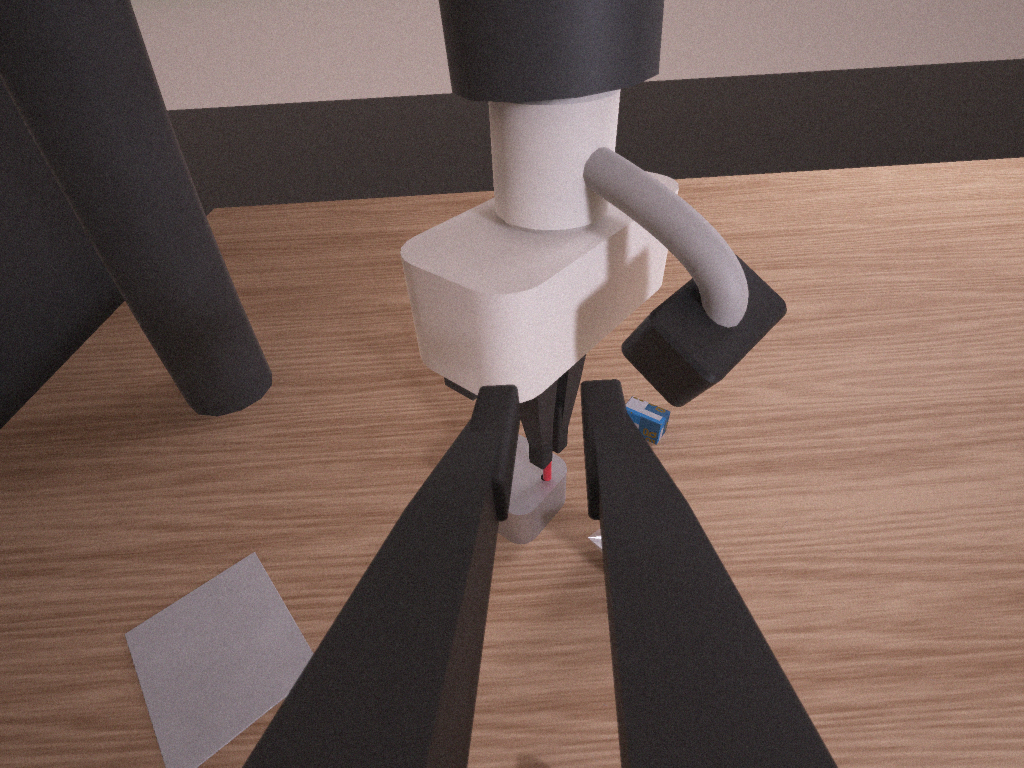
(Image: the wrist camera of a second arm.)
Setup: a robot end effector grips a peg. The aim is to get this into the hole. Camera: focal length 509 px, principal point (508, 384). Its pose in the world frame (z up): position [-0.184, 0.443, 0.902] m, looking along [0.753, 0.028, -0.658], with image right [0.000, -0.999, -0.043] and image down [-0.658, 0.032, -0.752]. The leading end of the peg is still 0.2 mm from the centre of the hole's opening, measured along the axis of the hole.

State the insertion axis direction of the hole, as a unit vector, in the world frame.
[0.00, 0.00, -1.00]
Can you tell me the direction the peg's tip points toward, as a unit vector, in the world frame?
[0.00, 0.00, -1.00]
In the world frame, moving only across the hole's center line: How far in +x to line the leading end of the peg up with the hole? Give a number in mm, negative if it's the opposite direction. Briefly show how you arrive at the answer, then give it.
Move right ≈ -0.9 mm, along [-0.06, -1.00, 0.00]
Move away from the camera ≈ 0.9 mm, along [1.00, -0.06, 0.00]
x: -0.9 × -0.06 + 0.9 × 1.0 = 1.0 mm
Answer: 1.0
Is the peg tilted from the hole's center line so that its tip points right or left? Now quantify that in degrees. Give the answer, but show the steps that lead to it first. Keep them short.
Tip at (547, 478)
10 mm back along its center line: (547, 467)
If it were straight, that would be at (547, 467)
The difference has a component of 0.1 px left
At about 1.68 px/mm, that's 0.1 / 1.68 = 0.1 mm
Its back end leans asin(0.1 / 10) = 1° that way, so its tip points right
Answer: right, 1°
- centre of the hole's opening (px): (545, 477)
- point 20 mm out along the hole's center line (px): (546, 455)
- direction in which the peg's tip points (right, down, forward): [0.05, 0.75, 0.66]
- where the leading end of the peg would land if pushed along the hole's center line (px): (547, 478)
